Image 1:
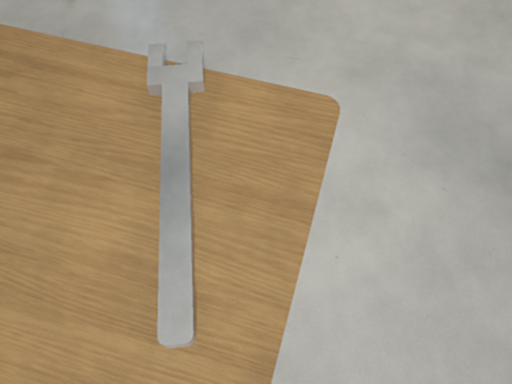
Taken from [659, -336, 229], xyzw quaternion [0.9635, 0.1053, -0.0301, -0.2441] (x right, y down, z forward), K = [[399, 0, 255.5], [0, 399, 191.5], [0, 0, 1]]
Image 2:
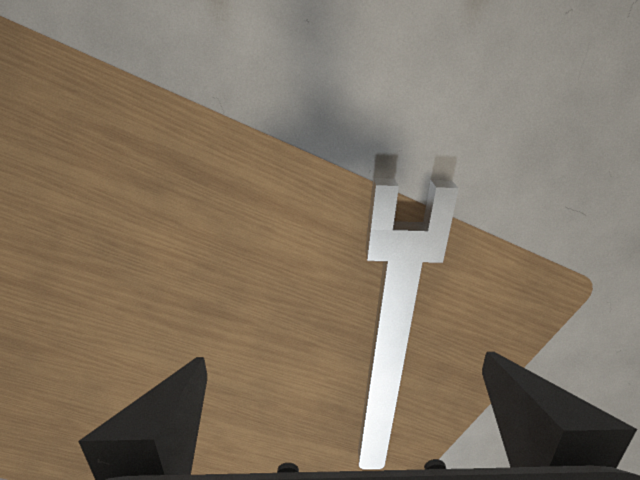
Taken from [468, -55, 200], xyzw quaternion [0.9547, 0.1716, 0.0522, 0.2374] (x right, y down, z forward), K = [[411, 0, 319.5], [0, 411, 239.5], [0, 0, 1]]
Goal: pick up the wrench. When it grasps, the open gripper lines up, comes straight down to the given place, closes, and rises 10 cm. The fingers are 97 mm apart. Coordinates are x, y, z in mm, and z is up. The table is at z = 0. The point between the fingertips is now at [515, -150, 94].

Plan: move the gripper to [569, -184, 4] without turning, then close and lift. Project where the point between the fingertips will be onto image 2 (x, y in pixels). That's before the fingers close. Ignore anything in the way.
[396, 315]

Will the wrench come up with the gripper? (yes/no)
yes
